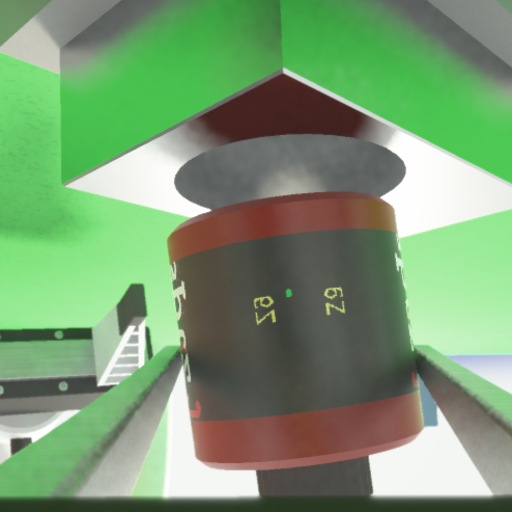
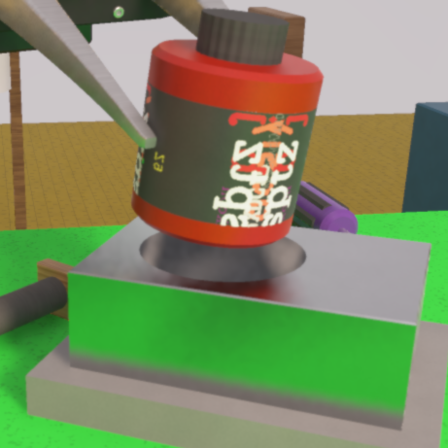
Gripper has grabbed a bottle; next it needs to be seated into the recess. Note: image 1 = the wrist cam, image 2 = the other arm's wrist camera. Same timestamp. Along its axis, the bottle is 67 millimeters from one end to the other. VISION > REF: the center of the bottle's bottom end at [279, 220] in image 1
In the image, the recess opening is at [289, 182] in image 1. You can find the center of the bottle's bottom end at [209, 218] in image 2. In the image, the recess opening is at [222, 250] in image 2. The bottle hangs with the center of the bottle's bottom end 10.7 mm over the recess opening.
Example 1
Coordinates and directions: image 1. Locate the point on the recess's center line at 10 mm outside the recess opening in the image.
[291, 222]
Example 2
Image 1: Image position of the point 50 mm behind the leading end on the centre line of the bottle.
[307, 428]
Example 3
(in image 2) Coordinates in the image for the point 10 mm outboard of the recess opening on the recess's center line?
[223, 222]
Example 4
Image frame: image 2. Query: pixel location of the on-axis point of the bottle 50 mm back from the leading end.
[235, 71]
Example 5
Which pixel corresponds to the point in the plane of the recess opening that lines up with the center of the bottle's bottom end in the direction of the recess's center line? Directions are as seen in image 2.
[208, 248]
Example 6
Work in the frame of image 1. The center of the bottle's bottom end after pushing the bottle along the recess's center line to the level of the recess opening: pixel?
[277, 177]
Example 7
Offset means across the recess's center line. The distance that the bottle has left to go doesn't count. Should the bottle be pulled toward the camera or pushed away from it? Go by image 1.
pushed
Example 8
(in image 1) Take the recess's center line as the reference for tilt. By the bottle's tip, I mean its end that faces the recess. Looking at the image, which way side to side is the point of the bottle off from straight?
Left
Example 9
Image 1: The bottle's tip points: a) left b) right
a
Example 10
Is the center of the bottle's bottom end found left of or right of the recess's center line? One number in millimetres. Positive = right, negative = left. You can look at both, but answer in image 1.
-3.0
